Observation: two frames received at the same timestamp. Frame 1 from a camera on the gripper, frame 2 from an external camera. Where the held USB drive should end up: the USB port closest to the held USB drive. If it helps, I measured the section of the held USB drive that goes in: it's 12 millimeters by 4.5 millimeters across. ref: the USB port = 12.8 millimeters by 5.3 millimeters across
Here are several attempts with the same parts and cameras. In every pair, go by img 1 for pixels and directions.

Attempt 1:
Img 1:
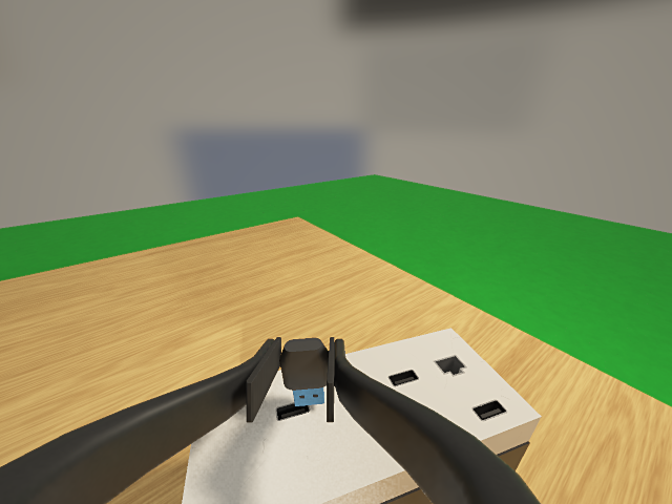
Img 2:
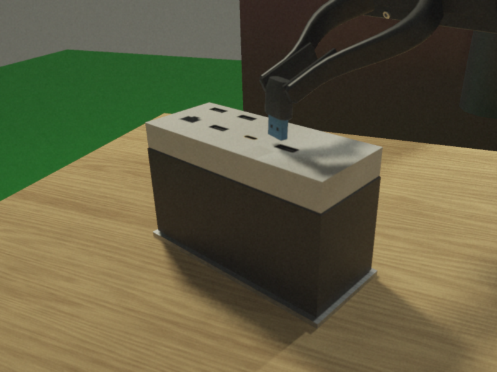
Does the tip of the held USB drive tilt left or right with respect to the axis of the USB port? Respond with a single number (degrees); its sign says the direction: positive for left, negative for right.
-2

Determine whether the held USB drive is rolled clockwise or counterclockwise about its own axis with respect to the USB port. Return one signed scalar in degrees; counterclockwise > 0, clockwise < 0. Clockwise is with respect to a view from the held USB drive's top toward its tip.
-13

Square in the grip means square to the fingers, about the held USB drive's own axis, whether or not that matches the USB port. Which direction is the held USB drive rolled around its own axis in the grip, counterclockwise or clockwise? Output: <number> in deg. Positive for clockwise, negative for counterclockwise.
-4

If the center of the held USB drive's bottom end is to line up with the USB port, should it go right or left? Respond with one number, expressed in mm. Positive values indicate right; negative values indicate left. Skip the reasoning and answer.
-7.2
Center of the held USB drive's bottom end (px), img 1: (309, 400)
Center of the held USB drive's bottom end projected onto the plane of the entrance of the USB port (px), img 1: (310, 407)

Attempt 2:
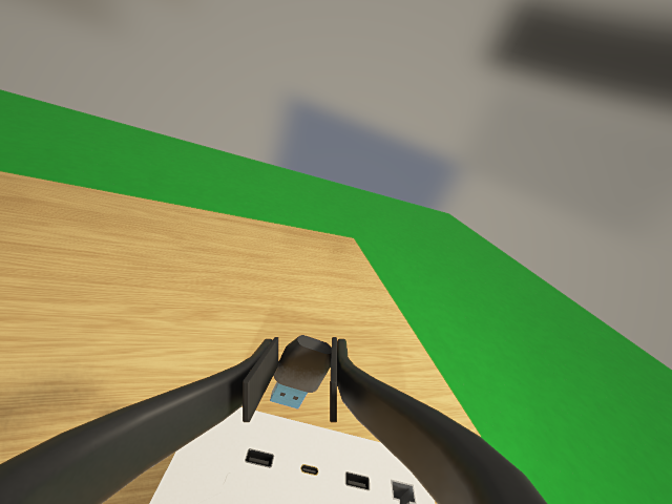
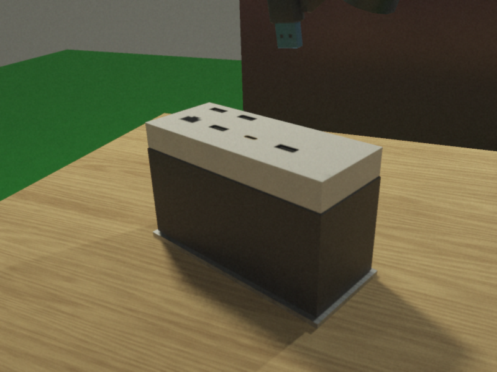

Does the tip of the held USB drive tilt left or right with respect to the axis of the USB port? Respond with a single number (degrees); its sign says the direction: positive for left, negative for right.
+4

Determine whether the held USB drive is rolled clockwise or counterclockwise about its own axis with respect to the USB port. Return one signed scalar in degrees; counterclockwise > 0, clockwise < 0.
+2

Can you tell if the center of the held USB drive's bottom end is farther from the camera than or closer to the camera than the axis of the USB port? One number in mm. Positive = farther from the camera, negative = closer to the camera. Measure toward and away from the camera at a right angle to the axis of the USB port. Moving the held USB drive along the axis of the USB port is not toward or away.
-2.1

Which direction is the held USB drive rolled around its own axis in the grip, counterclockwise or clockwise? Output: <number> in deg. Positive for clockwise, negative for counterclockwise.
-2
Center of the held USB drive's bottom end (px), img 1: (284, 400)
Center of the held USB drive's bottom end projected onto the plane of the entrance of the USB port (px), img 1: (258, 463)

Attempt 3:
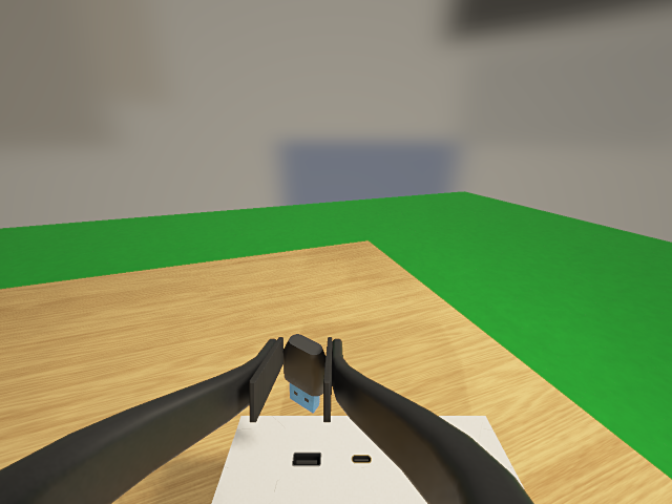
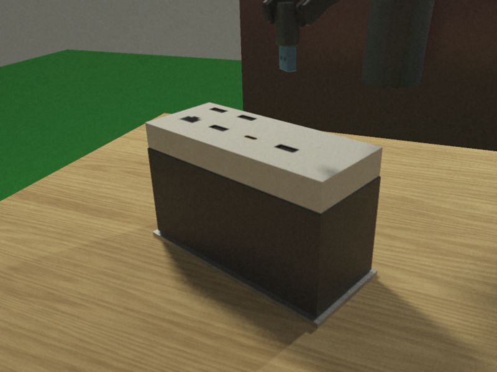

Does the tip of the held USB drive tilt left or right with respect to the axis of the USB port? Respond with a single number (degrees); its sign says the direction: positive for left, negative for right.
+3

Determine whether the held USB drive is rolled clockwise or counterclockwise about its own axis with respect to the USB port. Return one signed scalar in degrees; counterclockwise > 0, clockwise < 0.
-31

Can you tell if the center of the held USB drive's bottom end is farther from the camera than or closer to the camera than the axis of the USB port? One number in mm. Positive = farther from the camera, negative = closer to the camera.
-1.7

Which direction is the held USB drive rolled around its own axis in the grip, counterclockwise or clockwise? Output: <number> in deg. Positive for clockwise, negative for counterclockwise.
+31

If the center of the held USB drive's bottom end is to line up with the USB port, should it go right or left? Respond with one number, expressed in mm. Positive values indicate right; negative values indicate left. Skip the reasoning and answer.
-0.6
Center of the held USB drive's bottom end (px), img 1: (304, 401)
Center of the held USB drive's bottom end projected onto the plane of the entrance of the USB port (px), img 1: (308, 462)

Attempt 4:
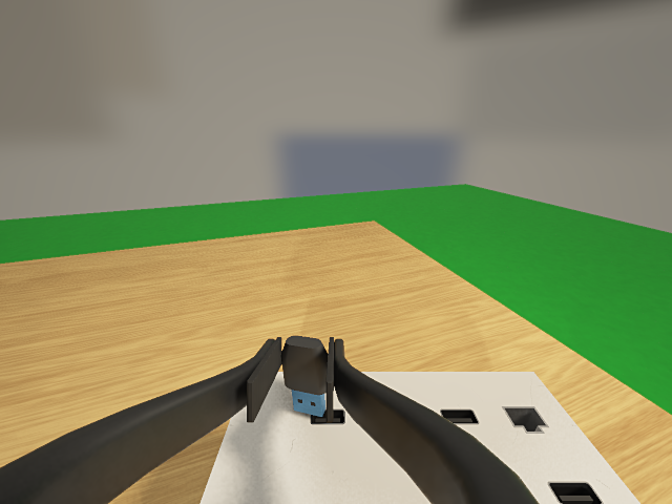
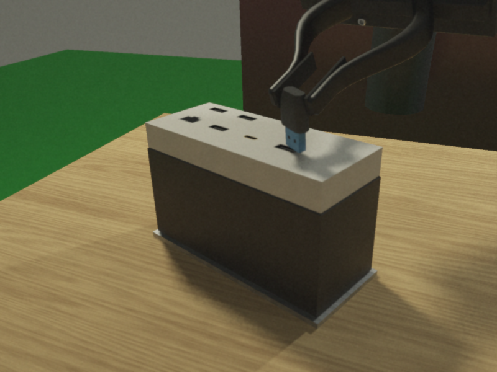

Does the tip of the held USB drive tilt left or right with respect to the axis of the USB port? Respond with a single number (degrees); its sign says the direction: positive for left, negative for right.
-2

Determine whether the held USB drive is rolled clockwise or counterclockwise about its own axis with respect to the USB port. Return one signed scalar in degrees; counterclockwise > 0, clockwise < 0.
-17

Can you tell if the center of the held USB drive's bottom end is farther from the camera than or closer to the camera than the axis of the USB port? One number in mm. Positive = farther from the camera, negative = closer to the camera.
+1.9

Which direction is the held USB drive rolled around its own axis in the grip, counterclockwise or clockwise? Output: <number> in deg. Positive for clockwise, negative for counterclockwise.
+17

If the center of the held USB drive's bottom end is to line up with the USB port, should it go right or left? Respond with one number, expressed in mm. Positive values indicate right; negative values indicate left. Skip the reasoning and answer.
+7.0
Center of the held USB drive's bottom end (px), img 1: (309, 409)
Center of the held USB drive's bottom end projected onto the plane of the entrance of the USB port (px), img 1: (310, 413)

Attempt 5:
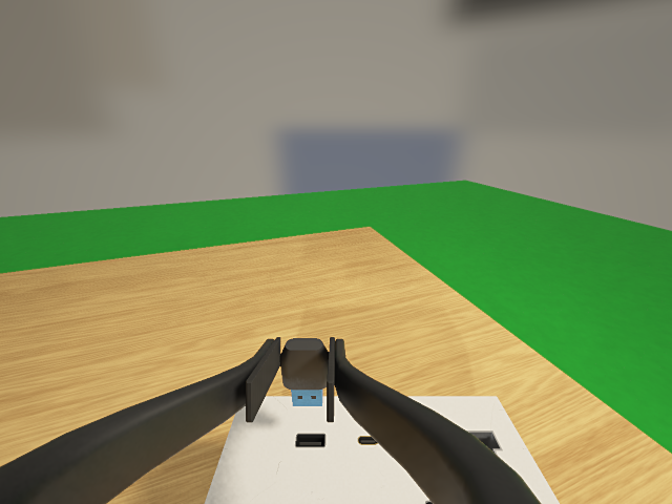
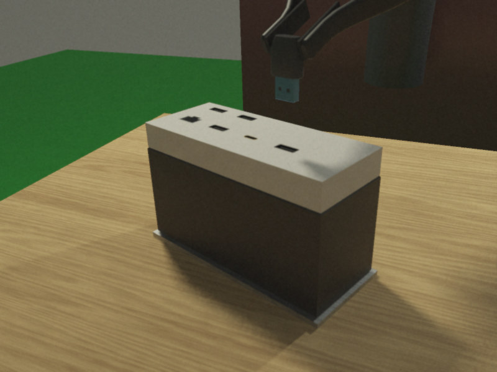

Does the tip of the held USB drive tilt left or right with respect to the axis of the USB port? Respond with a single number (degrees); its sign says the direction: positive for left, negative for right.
0

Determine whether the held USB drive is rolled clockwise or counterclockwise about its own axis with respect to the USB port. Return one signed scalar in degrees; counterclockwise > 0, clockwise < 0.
0

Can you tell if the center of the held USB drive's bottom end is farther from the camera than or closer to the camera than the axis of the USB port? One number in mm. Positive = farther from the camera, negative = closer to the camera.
0.0

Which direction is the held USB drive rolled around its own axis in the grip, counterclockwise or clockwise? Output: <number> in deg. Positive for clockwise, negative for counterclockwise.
0

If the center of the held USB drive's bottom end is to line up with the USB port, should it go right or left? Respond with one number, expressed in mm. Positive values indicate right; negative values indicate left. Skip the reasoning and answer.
0.0
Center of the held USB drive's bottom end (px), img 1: (308, 401)
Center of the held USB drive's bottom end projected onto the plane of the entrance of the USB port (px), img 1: (310, 440)

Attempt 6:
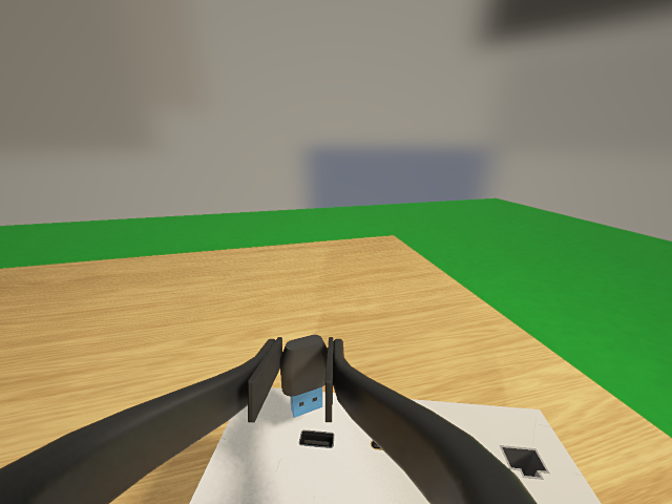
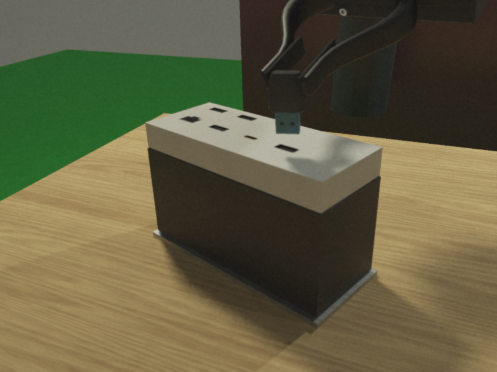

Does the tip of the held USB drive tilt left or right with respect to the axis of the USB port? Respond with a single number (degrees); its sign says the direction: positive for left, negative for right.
+1

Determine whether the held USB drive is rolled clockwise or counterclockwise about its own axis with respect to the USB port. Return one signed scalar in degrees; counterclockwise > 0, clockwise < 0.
+29

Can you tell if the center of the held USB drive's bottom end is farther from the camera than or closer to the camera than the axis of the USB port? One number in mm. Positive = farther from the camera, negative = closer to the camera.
+5.1

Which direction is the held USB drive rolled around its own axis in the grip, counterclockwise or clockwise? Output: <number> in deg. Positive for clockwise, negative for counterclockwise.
-24

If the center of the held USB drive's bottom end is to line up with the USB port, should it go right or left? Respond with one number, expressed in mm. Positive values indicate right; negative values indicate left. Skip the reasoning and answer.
+3.3
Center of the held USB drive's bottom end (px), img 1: (306, 408)
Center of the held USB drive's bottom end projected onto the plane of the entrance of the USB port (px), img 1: (308, 427)
